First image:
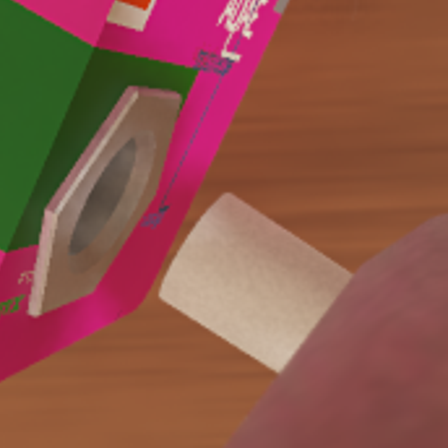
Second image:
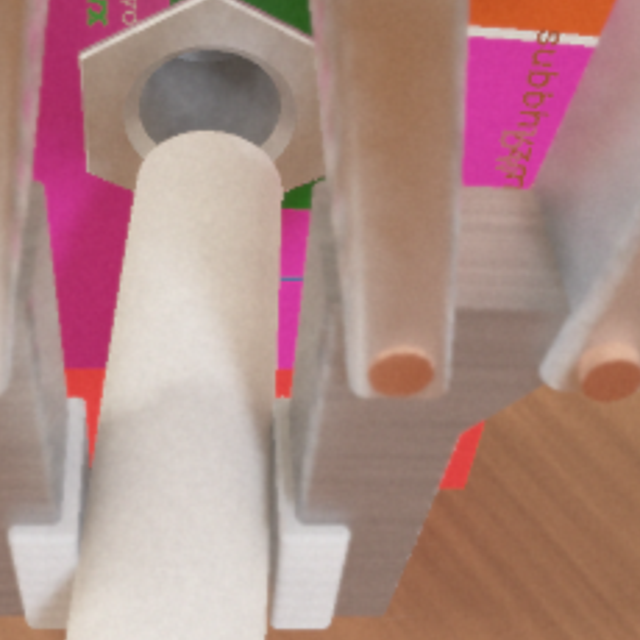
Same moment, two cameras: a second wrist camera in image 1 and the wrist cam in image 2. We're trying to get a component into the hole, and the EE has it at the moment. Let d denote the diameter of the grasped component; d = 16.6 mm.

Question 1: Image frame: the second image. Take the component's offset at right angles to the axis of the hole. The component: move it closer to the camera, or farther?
Closer
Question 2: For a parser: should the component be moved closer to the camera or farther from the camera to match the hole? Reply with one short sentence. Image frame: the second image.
It should be moved closer to the camera.
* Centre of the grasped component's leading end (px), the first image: [195, 245]
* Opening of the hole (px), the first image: [113, 203]
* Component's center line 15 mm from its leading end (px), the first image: [293, 309]
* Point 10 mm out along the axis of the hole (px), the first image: [184, 242]
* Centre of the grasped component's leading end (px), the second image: [209, 188]
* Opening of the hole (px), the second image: [210, 117]
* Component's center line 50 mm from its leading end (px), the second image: [174, 555]
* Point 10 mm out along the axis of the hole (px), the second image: [211, 168]
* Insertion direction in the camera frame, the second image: [0.00, -0.83, 0.55]
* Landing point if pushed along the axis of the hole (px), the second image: [207, 132]
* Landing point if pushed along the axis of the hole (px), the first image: [118, 203]
